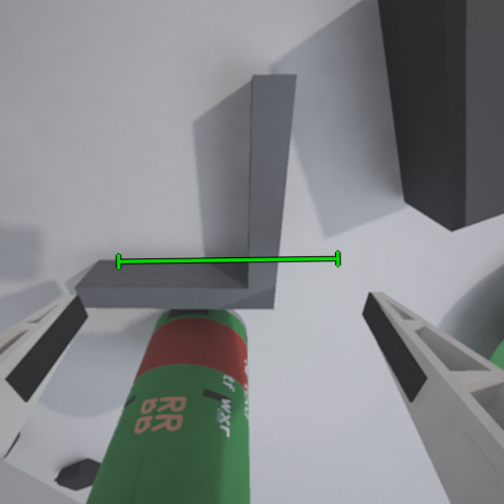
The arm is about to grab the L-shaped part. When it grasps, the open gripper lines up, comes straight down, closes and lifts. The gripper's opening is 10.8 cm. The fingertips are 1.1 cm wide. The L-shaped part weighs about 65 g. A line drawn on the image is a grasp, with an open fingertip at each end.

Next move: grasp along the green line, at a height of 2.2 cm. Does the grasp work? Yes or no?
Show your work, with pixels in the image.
Open fingertips: [118, 261] and [337, 258]
Way in: clear.
The fingers overlap it by 0.5 cm from their tips.
Width at the pads: 1.3 cm
Once gripped, the pads press on it head-on.
Weight: about 65 g
Center of mass: [215, 247], 2.4 cm horizontally from the middle of where it's gripped
The pads can hold that.
Answer: Yes
